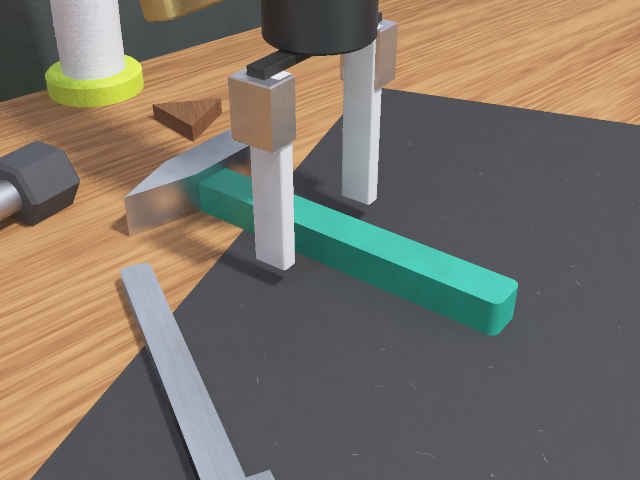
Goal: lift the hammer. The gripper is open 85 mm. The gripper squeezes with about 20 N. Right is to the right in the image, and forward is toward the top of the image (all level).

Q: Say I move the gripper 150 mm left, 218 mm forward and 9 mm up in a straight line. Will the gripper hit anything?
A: Yes.
